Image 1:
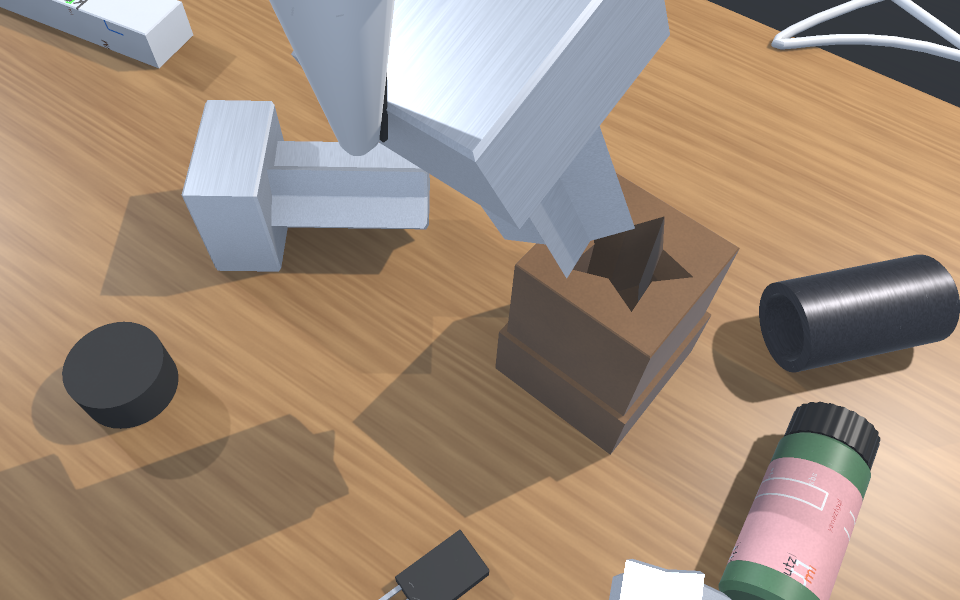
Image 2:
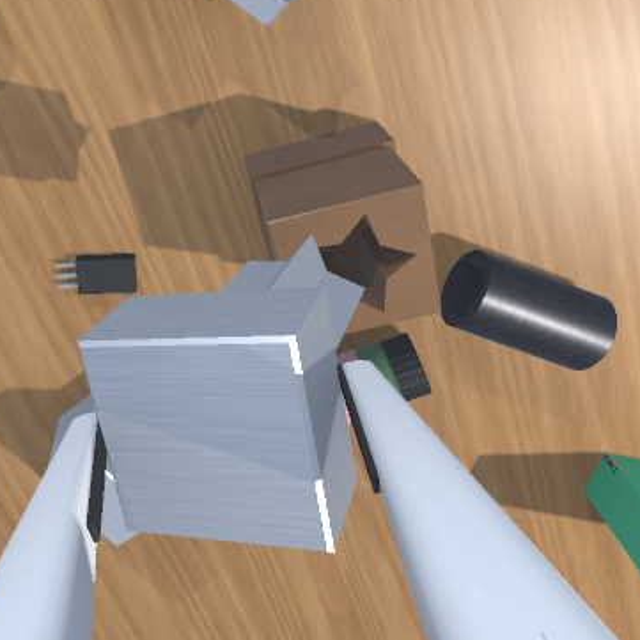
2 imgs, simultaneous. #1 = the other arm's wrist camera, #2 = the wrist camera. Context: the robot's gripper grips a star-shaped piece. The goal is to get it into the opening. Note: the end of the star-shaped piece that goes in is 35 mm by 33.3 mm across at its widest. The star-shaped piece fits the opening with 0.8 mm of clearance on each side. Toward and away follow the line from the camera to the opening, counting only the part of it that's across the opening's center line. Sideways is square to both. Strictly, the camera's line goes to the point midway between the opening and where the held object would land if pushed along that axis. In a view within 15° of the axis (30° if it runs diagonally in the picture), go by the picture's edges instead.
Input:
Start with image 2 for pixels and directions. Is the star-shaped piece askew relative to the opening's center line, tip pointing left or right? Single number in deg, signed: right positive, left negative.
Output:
19

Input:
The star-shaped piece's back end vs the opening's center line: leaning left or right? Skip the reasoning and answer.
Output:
Left

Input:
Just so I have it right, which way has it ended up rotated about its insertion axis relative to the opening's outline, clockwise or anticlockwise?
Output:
Clockwise

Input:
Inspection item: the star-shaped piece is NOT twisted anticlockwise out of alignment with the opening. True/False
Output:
True

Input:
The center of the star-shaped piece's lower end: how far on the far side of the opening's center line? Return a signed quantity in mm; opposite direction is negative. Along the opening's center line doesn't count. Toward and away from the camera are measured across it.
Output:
-15.2

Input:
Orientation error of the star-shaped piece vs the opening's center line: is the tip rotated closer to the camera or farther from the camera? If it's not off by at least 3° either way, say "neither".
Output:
Farther

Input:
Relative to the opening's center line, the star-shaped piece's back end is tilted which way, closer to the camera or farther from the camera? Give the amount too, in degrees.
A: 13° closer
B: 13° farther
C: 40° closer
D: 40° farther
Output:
A
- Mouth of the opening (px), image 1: (629, 255)
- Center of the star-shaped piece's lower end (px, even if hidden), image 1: (569, 216)
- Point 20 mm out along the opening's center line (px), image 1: (642, 214)
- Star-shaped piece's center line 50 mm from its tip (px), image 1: (516, 111)
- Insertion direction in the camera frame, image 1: [-0.03, 0.53, 0.85]
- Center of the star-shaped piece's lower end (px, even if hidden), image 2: (303, 289)
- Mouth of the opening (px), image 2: (356, 268)
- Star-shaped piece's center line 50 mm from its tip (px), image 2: (252, 366)
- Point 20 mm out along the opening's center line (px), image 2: (370, 297)
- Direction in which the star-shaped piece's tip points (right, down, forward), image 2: [0.41, -0.33, 0.85]
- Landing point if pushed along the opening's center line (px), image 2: (290, 251)
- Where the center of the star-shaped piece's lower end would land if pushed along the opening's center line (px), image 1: (557, 274)

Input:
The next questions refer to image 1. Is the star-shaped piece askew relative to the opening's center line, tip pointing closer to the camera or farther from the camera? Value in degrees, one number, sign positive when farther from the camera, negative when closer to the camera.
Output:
16
